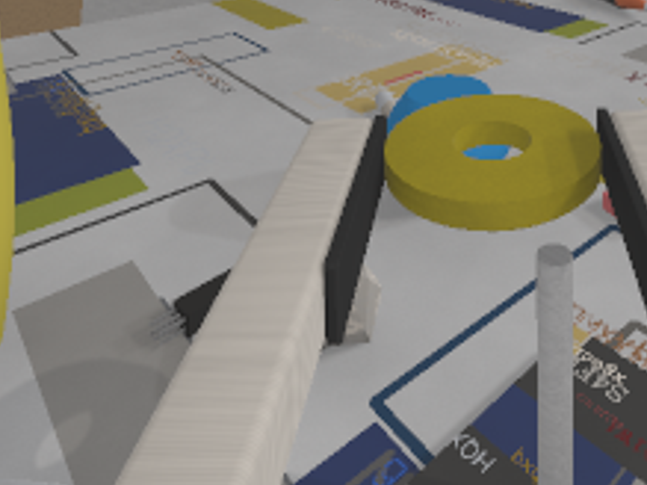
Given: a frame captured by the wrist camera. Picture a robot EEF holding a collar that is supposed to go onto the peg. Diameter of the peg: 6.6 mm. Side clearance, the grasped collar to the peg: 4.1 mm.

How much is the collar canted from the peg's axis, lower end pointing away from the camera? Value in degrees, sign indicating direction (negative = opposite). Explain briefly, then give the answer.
Lower end at [492, 164]
10 mm back along its center line: [491, 111]
If it were straight, that would be at [492, 110]
The difference has a component of 0.7 px toward the camera
At about 2.29 px/mm, that's 0.7 / 2.29 = 0.3 mm
Its upper end leans asin(0.3 / 10) = 2° that way, so its lower end points away from the camera
Final answer: 2
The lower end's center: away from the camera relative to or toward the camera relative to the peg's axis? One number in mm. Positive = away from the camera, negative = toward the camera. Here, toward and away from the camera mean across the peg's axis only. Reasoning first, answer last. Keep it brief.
Lower end at [492, 164], peg at [554, 254]
Gap along the axis ≈ 15.8 mm
Pushed straight on, it lands at [492, 250]
Its miss has a component of 1.9 px away from the camera
Scale that way ≈ 3.46 px/mm
Offset = 1.9 / 3.46 = 0.5 mm
Final answer: 0.5
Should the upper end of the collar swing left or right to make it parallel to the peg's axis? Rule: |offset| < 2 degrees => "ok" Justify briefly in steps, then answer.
Lower end at [492, 164]
10 mm back along its center line: [491, 111]
If it were straight, that would be at [492, 110]
The difference has a component of 1.3 px left
At about 5.37 px/mm, that's 1.3 / 5.37 = 0.2 mm
Its upper end leans asin(0.2 / 10) = 1° that way, so its lower end points right
Final answer: ok
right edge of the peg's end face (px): [572, 255]
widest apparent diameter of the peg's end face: 36 px
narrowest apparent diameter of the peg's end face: 23 px
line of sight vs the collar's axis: 62 degrees
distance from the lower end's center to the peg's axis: 11.4 mm
